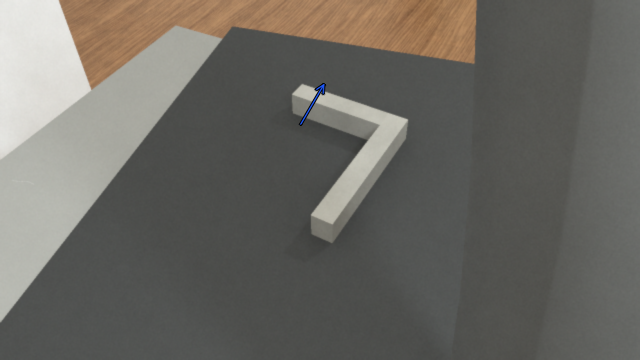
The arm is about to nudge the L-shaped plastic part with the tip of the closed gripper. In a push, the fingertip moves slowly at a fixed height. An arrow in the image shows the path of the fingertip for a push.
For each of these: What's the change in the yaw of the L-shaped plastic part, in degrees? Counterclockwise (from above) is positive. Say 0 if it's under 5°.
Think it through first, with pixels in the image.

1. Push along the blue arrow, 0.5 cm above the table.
Center of mass: [352, 147]
Path: [300, 124] to [323, 84]
Looking along the push, its line passes 6.3 cm left of the center of mass.
Pushing on the left turns it clockwise.
Answer: -28
